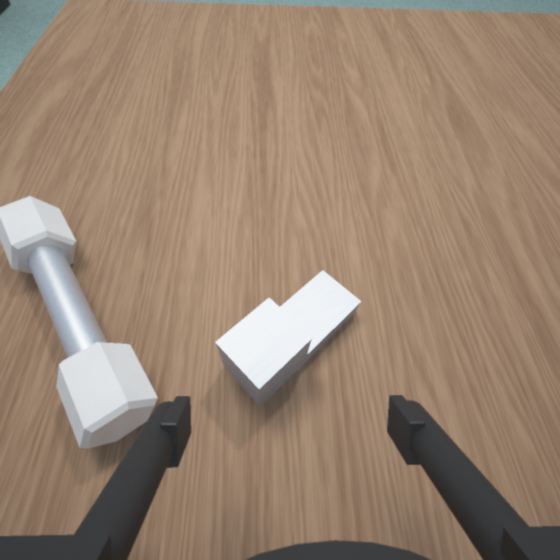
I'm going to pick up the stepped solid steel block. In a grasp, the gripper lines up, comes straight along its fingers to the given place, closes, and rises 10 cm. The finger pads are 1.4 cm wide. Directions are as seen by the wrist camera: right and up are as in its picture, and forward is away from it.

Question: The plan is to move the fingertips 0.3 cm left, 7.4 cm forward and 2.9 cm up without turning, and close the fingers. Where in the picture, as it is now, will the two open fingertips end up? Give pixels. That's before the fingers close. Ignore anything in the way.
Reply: [217, 321] and [346, 322]

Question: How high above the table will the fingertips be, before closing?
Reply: 4.1 cm

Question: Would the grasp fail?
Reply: Yes.

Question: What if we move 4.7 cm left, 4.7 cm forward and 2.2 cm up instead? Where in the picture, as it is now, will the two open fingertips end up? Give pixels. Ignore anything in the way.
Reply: [127, 341] and [276, 341]

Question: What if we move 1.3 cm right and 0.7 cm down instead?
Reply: [222, 430] and [418, 429]

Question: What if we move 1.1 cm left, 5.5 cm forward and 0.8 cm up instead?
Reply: [197, 362] and [339, 362]

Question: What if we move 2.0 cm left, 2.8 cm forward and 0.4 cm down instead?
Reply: [165, 400] and [330, 400]
